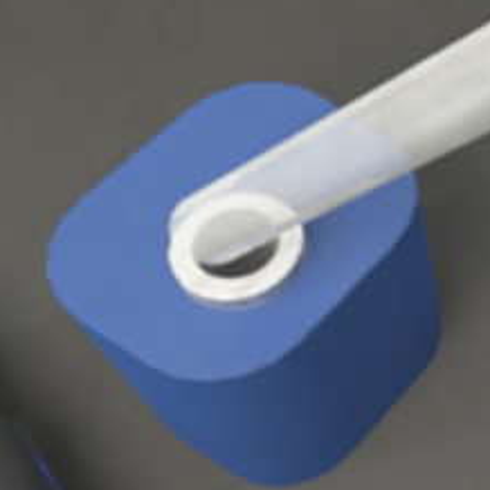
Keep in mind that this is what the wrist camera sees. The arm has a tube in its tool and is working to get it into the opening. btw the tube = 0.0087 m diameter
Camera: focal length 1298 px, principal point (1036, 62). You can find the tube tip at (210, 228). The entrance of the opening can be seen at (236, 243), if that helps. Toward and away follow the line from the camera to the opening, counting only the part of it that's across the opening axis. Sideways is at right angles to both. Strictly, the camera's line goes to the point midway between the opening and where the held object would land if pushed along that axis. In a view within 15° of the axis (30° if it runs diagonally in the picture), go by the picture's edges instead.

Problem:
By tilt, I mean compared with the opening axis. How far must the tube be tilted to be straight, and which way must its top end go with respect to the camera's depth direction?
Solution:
23 degrees, top end away from the camera

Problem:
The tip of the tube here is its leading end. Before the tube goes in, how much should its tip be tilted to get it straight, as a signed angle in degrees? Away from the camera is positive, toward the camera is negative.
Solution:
-23°

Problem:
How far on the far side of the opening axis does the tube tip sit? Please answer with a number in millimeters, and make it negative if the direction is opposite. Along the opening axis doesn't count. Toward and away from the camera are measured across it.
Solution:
-4.6

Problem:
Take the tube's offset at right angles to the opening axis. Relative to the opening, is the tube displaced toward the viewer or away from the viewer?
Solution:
Toward the viewer

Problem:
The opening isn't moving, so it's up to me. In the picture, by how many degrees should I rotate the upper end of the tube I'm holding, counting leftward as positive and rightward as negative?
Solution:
24°
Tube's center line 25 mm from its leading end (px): (309, 175)
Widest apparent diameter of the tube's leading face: 80 px
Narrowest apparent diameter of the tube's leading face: 71 px
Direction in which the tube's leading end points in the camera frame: [-0.78, 0.30, 0.55]
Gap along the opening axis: 16.4 mm
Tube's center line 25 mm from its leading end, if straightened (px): (161, 132)
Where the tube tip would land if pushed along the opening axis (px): (236, 278)
